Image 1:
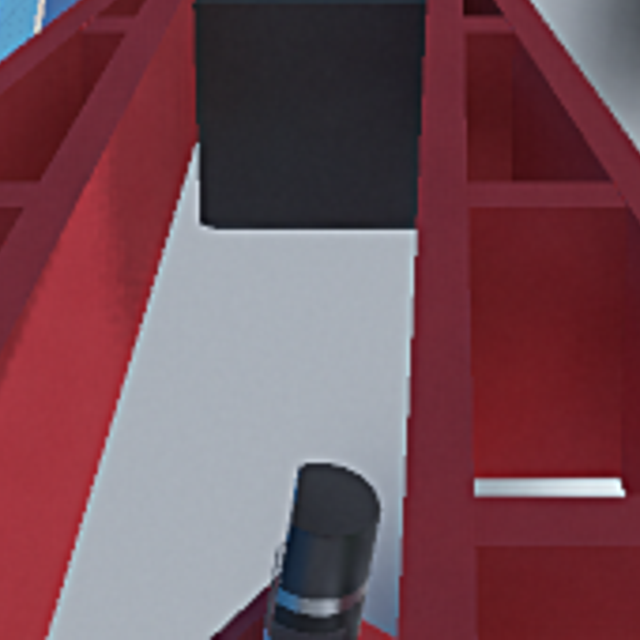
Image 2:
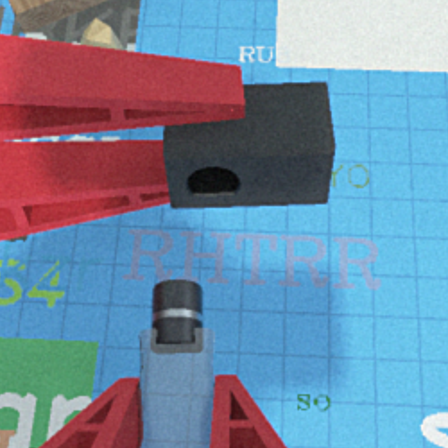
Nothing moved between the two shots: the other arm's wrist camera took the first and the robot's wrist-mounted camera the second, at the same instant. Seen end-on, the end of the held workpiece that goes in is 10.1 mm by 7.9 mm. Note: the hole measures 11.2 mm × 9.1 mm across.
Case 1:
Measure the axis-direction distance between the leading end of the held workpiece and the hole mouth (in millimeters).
26.6 mm
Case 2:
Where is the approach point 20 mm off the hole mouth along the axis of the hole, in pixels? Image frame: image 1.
[325, 380]
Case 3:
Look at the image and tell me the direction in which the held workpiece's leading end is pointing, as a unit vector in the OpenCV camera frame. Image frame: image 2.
[-0.02, -0.92, 0.39]
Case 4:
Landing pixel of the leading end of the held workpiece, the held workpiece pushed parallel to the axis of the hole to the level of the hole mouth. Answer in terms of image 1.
[321, 220]
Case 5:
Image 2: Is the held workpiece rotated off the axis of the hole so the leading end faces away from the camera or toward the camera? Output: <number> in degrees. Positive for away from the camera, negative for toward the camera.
-10
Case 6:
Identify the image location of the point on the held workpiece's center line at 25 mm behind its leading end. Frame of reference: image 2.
[176, 414]
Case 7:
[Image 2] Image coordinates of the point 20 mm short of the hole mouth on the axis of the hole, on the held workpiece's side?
[214, 260]
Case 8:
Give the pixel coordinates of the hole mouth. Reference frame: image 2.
[213, 184]
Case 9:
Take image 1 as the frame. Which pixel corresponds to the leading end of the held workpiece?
[326, 498]
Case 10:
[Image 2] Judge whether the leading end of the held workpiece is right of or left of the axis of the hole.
left
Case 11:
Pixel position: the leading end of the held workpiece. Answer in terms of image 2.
[177, 288]
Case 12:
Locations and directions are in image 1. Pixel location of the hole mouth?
[322, 180]
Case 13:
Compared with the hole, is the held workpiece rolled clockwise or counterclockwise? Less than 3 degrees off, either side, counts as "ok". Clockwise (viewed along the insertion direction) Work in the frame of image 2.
ok
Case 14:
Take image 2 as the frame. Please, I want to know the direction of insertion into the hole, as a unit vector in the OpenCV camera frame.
[-0.03, -0.84, 0.55]
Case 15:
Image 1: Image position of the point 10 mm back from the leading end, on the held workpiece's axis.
[308, 596]
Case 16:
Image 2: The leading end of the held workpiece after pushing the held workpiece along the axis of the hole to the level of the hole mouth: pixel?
[179, 184]
